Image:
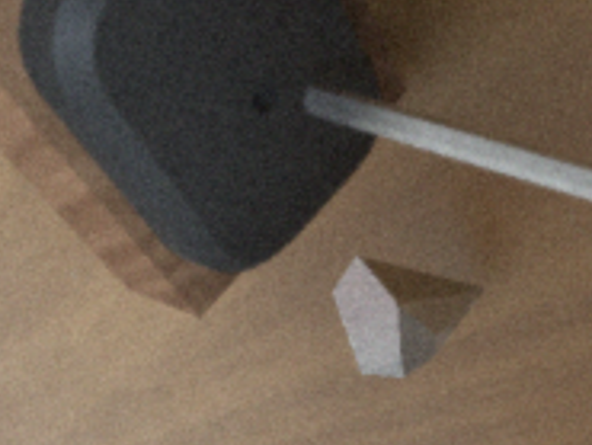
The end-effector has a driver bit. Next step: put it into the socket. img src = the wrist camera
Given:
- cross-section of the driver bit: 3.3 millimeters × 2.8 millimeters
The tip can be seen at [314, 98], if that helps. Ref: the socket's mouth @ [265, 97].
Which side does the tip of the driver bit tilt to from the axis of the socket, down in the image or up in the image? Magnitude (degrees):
1.4° down
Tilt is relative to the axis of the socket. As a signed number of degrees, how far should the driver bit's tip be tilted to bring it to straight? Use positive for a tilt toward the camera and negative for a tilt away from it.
+2.3°
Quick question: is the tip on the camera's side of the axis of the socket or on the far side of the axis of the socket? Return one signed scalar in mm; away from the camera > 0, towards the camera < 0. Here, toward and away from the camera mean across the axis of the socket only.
-0.5
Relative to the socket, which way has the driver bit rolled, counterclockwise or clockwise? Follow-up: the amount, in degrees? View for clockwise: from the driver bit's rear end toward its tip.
Hard to tell from this view: probably between 26.0° clockwise and 6.0° counterclockwise. I'd look again from closer, or from another side.
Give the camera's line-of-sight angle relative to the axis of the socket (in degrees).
48.3
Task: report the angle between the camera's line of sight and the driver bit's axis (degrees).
47.9
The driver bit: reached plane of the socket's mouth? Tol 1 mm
No
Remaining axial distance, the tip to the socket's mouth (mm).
5.9 mm
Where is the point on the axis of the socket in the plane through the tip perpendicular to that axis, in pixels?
[313, 113]
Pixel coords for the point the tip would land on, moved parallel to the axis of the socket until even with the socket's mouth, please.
[266, 82]
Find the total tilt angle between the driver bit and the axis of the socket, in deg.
2.7
